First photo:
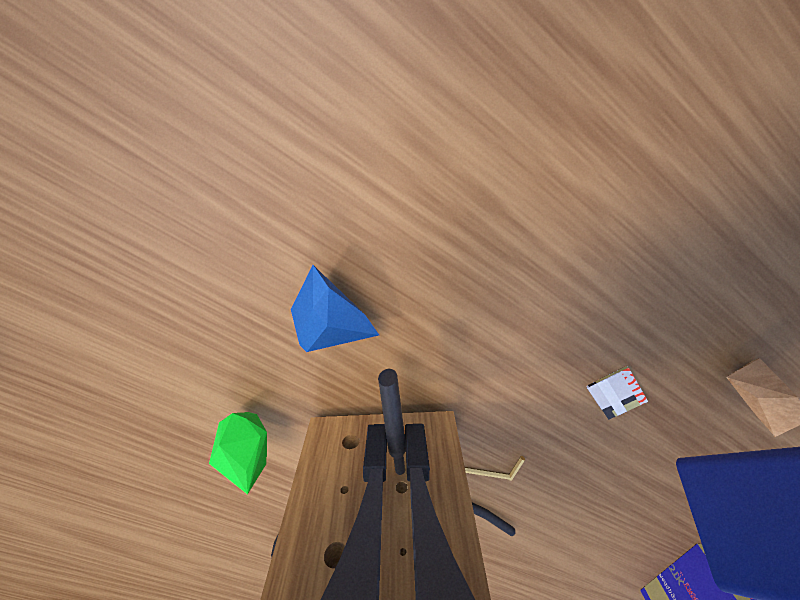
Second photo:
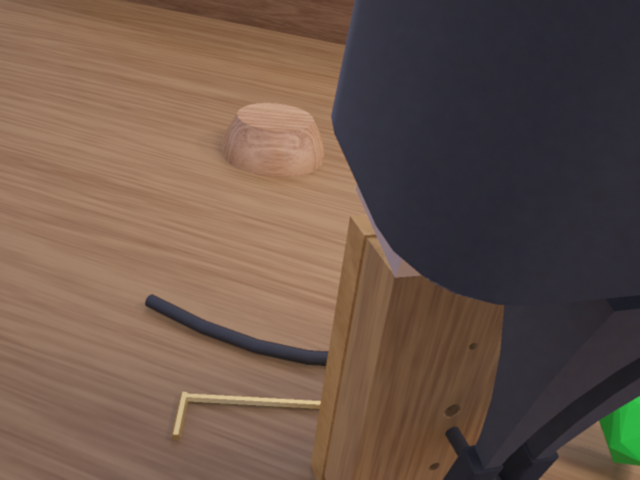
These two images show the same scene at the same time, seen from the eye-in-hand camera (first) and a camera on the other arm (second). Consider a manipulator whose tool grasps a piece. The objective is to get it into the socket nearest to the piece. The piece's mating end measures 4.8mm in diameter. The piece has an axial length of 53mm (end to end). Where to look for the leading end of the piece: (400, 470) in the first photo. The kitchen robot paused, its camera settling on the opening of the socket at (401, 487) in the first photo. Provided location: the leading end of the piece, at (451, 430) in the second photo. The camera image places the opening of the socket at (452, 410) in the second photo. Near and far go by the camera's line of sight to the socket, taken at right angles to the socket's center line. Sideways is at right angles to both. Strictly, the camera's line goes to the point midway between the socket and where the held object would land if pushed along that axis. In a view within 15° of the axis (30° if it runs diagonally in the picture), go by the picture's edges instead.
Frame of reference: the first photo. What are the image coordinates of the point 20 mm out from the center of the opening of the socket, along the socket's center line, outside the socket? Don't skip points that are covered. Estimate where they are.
(399, 458)
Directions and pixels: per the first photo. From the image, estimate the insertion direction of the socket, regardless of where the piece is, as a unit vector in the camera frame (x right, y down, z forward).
[0.05, 0.88, 0.48]
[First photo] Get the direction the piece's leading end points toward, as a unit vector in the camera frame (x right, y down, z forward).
[0.10, 0.92, 0.37]
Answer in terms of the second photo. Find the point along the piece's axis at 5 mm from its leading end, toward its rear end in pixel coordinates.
(459, 444)
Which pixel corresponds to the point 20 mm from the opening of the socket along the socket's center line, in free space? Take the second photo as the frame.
(487, 464)
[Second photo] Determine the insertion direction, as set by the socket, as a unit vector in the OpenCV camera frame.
[-0.32, -0.53, 0.79]
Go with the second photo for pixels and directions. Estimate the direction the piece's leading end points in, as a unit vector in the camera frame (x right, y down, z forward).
[-0.35, -0.62, 0.70]
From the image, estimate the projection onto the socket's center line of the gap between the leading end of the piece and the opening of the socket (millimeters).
1.9
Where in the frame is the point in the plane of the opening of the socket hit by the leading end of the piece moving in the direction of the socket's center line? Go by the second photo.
(448, 426)
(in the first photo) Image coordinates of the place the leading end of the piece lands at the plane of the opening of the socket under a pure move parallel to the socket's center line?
(400, 473)
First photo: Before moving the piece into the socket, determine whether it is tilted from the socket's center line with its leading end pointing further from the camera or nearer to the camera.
Nearer
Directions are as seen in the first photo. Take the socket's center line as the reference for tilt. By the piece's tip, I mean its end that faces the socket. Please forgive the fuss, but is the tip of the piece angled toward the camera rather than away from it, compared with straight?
Yes
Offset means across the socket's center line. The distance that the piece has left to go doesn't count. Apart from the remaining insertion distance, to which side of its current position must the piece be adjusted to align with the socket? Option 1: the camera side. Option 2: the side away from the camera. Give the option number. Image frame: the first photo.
1
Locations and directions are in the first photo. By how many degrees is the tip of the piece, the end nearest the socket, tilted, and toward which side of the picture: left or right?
3° to the right
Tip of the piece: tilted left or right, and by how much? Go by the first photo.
Right by 3°
